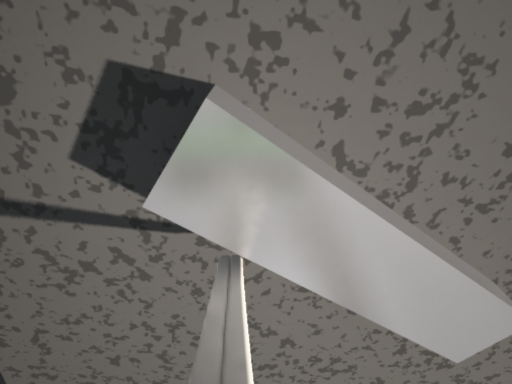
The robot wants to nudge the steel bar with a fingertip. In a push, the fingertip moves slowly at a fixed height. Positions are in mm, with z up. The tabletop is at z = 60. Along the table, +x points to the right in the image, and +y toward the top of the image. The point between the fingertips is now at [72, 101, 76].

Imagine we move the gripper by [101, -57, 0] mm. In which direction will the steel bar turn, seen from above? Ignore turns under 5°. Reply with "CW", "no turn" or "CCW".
no turn
